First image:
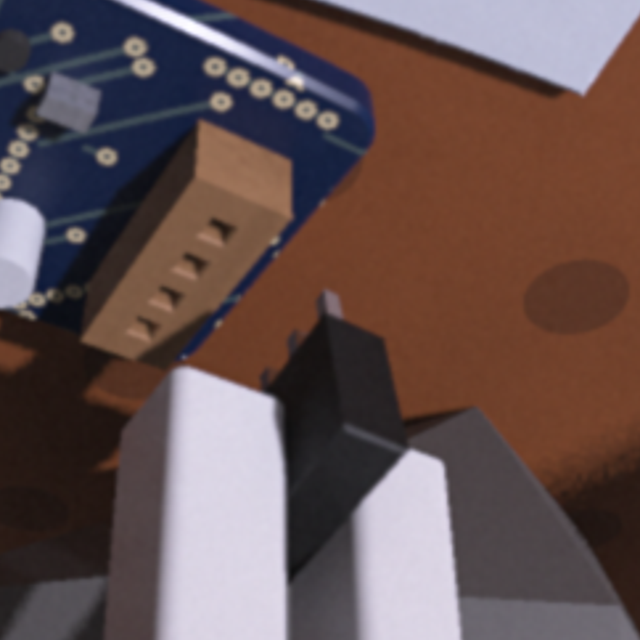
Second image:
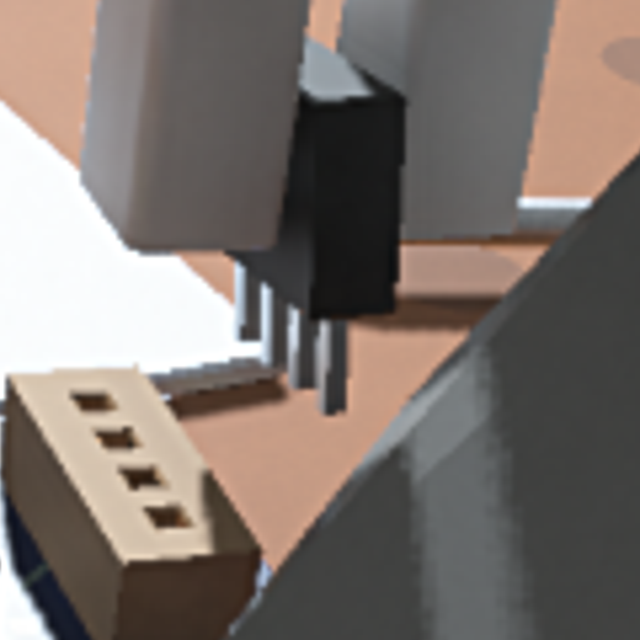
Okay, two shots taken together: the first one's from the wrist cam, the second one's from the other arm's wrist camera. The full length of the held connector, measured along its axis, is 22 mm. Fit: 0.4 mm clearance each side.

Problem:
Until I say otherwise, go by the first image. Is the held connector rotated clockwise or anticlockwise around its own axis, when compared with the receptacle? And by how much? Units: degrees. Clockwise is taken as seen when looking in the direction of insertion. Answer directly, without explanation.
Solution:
0 deg
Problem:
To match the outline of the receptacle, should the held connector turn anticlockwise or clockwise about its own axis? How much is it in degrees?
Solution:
0 deg
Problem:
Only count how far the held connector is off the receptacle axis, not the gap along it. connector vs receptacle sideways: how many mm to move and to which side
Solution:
10.2 mm, left
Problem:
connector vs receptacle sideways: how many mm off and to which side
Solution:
10.2 mm, right
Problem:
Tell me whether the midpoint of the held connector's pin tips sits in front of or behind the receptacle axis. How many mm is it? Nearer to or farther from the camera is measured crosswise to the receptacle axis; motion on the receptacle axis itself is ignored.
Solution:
4.3 mm behind
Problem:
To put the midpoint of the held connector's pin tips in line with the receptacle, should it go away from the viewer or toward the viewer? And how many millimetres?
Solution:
4.3 mm toward
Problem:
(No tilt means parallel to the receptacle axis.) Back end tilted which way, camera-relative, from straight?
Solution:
Toward the camera.
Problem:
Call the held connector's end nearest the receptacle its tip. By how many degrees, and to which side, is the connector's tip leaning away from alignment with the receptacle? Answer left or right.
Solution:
3 degrees, left
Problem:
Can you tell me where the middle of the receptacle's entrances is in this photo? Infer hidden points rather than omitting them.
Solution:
(178, 282)
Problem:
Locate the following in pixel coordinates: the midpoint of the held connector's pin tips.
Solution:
(283, 355)
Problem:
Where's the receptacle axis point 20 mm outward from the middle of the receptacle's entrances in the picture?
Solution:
(166, 456)
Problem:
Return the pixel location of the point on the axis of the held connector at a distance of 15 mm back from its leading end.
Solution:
(297, 468)
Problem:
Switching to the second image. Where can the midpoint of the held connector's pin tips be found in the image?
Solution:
(288, 374)
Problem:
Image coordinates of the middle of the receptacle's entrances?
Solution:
(130, 458)
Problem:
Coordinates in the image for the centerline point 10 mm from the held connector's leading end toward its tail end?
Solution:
(292, 229)
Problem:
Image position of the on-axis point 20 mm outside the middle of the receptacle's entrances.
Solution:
(164, 184)
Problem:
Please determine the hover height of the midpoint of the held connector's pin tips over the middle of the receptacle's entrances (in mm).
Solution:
5.0
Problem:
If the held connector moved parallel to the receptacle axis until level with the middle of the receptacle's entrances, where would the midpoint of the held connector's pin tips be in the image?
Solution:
(278, 439)
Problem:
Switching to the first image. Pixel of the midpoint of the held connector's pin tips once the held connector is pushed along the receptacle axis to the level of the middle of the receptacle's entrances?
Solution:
(283, 316)
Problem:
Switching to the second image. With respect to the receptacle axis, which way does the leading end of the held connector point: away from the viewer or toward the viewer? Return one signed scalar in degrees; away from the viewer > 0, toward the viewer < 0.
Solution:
-9
